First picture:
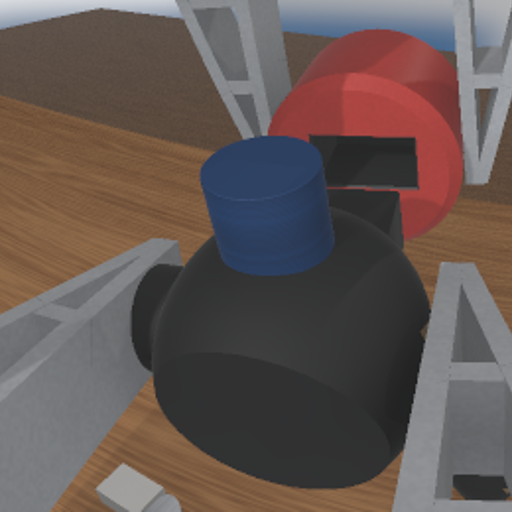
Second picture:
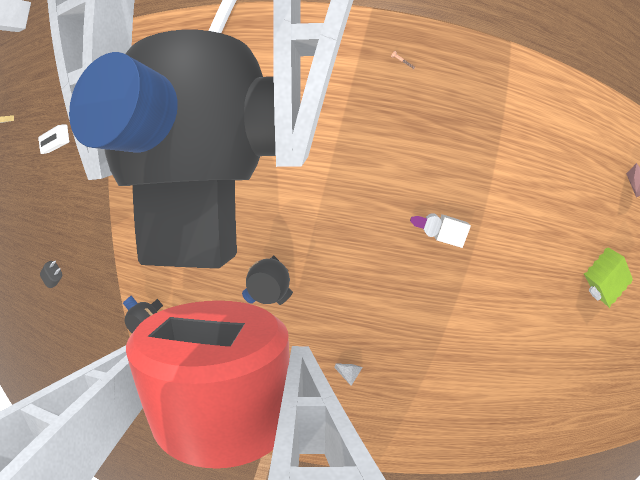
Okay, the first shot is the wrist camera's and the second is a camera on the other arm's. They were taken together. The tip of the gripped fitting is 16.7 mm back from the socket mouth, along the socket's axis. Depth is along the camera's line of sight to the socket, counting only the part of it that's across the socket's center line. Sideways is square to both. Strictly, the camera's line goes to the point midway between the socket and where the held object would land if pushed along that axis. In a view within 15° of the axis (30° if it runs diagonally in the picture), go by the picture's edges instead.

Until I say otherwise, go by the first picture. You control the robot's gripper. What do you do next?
It's lined up and straight, so push it straight in.
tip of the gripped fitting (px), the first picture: [345, 213]
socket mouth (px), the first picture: [363, 162]
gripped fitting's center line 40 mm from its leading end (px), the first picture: [278, 400]
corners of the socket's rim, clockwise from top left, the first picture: [310, 136], [413, 139], [417, 188], [317, 184]
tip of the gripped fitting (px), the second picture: [188, 260]
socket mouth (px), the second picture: [196, 330]
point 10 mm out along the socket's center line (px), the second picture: [191, 290]
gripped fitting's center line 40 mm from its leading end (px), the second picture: [186, 77]
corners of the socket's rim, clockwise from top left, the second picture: [149, 335], [170, 317], [243, 323], [229, 345]
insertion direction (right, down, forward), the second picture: [0.00, 0.98, 0.17]
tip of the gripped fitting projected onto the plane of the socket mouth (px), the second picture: [196, 330]
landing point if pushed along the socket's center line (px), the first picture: [363, 163]
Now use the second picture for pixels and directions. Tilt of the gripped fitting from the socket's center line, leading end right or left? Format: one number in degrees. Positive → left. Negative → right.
0
